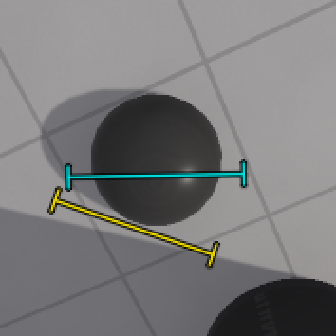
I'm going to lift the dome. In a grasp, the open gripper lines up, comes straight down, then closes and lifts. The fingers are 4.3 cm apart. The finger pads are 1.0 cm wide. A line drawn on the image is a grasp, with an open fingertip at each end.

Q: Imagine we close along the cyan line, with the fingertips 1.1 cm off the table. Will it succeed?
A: No
